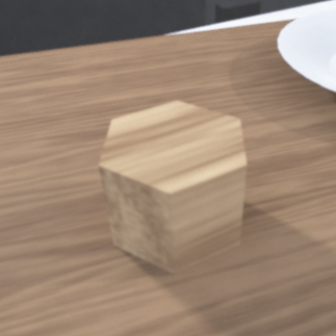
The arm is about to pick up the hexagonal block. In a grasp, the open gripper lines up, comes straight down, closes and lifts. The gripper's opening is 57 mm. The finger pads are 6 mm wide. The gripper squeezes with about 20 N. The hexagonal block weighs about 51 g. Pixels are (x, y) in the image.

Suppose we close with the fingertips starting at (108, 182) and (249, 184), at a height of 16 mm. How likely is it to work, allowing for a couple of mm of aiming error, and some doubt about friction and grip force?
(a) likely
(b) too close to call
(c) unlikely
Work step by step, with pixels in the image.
Way in: clear.
The fingers overlap it by 24 mm from their tips.
Width at the pads: 49 mm
Once gripped, the pads press on it head-on.
Weight: about 51 g
Center of mass: (176, 182), 4 mm horizontally from the middle of where it's gripped
The pads can hold that.
Answer: a
